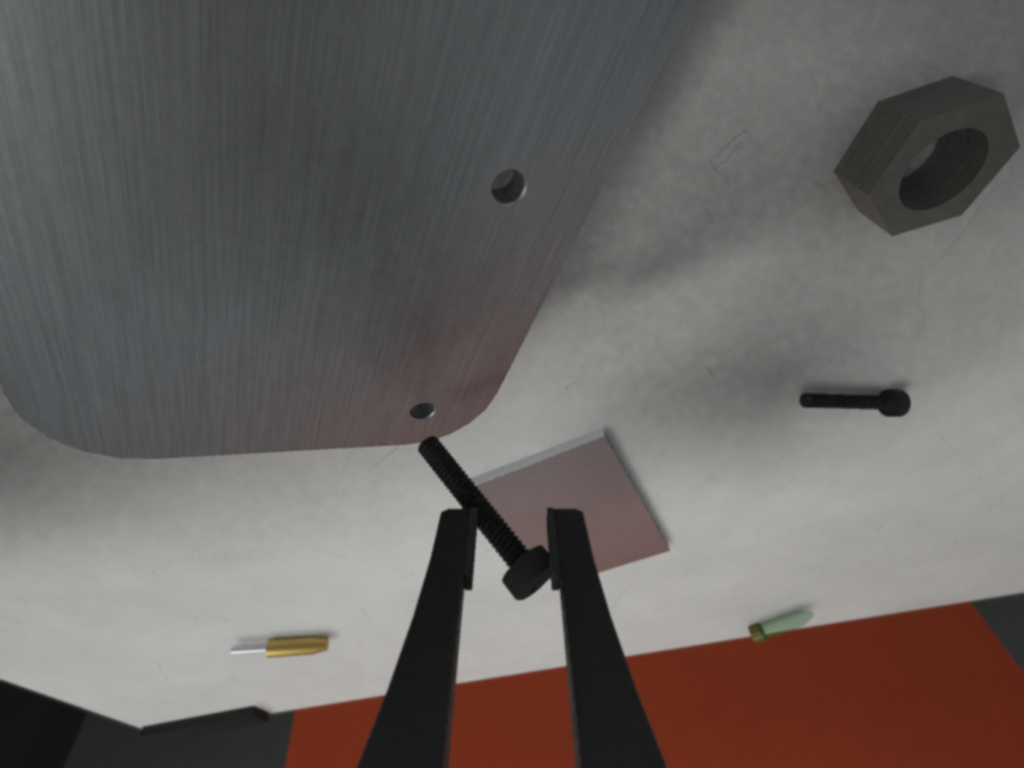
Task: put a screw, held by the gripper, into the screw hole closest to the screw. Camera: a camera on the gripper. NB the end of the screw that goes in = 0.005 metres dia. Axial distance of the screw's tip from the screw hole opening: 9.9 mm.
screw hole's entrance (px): (422, 411)
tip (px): (427, 444)
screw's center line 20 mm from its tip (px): (483, 514)
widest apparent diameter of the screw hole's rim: 25 px
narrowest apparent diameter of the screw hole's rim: 15 px
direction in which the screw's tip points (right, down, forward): [-0.61, -0.61, 0.50]
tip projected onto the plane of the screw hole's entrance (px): (416, 408)
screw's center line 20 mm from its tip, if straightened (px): (454, 529)

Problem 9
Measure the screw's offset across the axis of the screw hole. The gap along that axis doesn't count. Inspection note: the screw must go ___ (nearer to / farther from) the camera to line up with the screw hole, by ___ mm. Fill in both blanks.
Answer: Farther from, 1.7 mm

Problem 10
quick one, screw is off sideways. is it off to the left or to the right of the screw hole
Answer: to the left

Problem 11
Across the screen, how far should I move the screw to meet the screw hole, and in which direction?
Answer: 1.1 mm to the right

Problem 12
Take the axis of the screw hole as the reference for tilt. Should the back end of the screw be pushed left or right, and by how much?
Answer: Left, 17°

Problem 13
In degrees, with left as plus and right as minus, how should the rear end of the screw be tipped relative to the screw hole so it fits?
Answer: +17°
